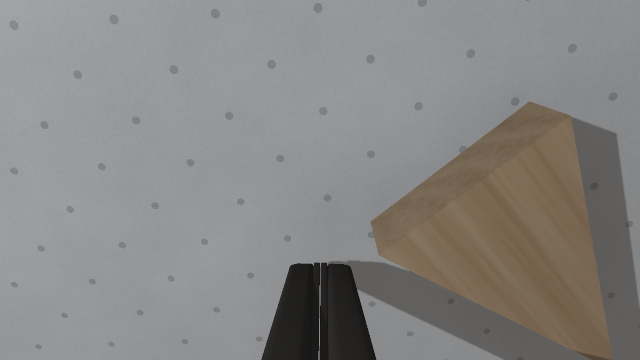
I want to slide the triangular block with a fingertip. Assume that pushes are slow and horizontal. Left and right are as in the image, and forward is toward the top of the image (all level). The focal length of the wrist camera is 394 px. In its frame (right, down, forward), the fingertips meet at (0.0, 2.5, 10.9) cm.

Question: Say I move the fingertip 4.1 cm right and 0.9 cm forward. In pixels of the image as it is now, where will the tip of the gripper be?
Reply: (475, 242)

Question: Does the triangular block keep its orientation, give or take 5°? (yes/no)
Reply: no
